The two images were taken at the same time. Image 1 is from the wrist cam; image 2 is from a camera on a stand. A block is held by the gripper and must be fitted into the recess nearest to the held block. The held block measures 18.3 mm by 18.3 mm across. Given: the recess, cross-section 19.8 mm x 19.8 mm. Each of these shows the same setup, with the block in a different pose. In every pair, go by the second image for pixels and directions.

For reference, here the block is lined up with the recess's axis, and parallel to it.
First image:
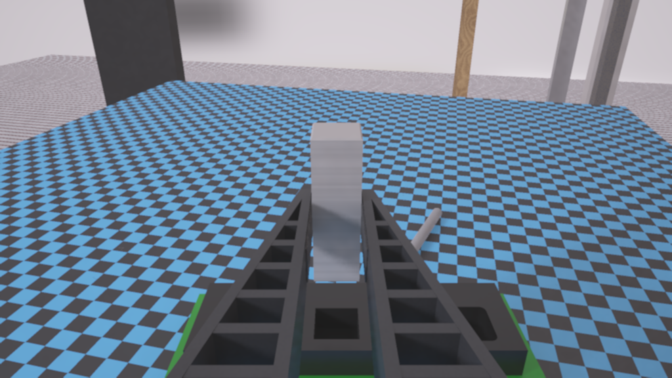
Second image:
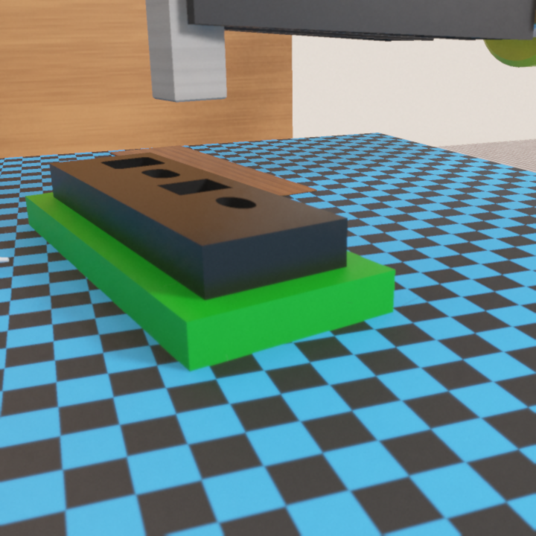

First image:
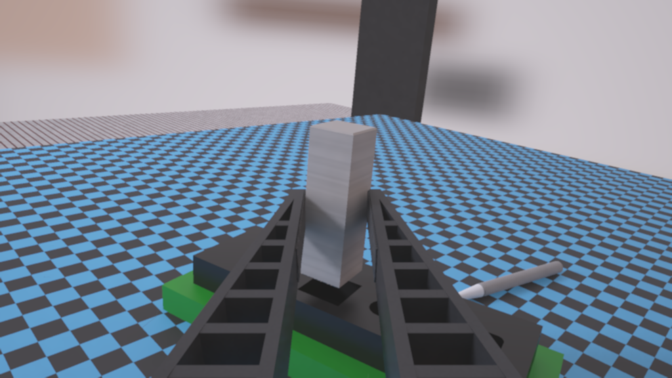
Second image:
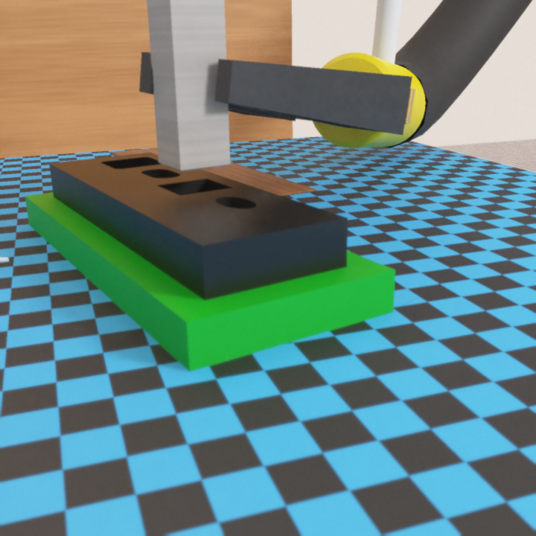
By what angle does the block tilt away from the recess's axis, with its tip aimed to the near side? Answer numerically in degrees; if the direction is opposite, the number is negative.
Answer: 0
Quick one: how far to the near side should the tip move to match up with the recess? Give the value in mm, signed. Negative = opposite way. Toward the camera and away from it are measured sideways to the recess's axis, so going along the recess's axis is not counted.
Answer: 1
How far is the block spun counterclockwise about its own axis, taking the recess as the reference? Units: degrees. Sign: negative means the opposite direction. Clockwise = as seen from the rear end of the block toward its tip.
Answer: 0
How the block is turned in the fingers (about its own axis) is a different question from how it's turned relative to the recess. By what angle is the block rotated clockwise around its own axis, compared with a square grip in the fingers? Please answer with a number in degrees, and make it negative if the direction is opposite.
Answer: 32
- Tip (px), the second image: (194, 165)
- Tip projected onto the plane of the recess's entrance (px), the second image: (195, 186)

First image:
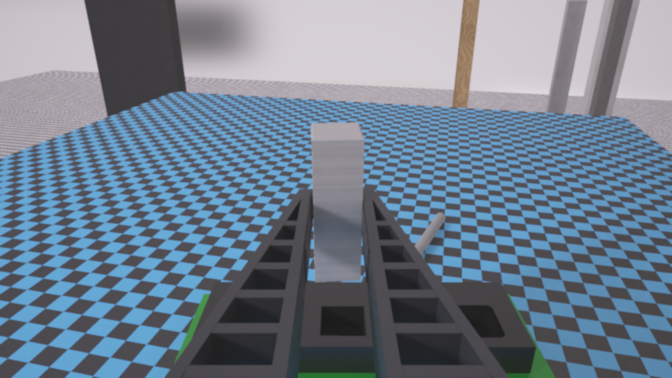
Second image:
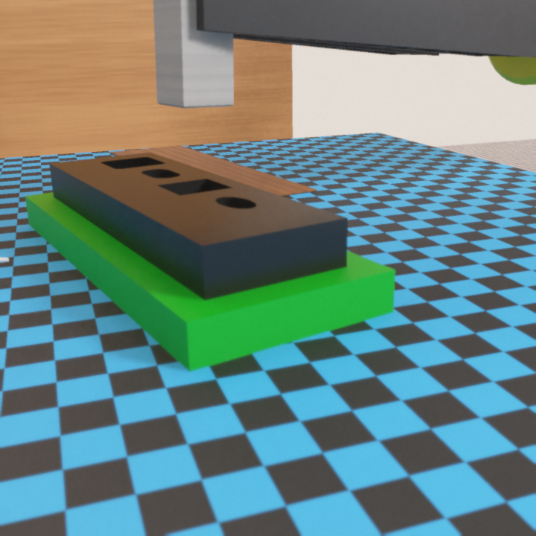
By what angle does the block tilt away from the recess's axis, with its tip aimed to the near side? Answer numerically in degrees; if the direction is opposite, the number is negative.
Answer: 1
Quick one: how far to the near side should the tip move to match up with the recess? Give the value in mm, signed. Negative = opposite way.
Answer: -2
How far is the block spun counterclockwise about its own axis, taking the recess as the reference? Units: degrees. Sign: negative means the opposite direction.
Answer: 4
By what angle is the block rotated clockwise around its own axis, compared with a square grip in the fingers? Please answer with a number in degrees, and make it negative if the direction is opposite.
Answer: -4
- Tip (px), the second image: (195, 105)
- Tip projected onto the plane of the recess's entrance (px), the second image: (199, 187)

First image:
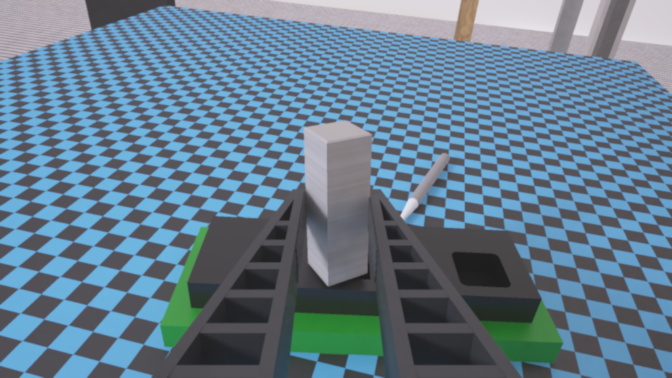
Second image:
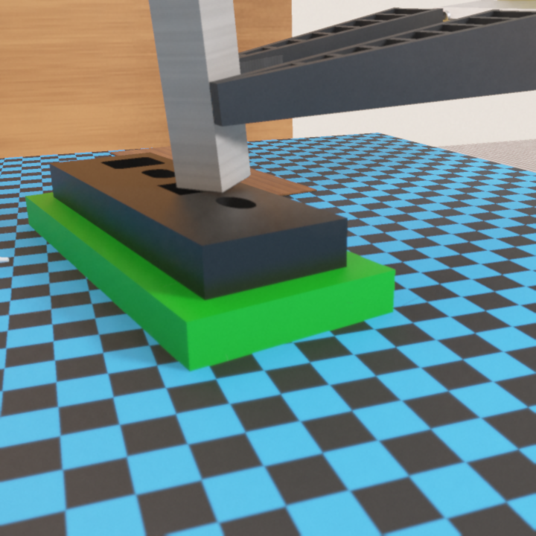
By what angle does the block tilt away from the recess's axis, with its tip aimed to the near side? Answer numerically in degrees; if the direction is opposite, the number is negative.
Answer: -6
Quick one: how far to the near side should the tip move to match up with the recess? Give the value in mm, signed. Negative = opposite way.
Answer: -1
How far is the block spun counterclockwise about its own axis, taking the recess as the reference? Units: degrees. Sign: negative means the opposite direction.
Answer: 29
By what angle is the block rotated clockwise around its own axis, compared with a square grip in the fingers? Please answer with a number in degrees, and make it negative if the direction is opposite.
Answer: -29
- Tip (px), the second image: (214, 182)
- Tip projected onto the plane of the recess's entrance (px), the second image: (214, 186)

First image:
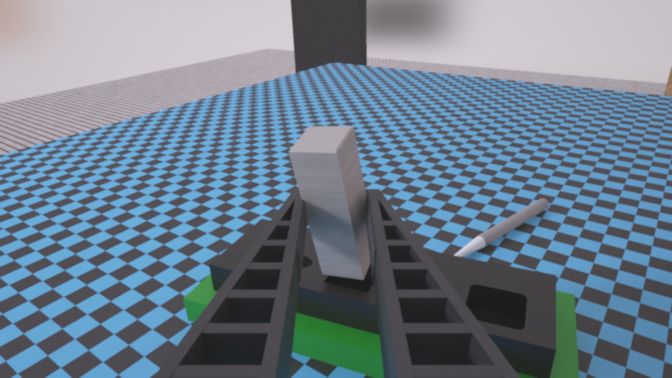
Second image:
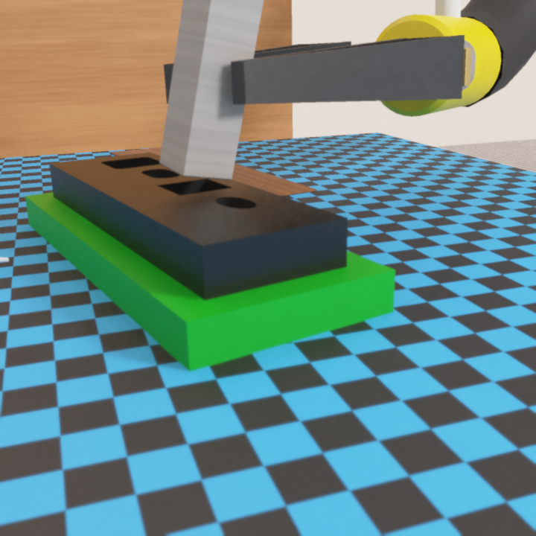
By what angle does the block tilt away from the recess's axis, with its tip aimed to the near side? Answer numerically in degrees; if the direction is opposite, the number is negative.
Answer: 1
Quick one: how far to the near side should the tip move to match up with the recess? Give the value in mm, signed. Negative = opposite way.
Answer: -2
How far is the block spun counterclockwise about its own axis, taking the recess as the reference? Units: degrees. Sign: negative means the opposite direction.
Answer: 2
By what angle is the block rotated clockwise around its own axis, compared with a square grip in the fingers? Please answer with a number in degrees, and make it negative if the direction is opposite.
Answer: 20
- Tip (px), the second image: (195, 172)
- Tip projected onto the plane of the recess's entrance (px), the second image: (195, 187)
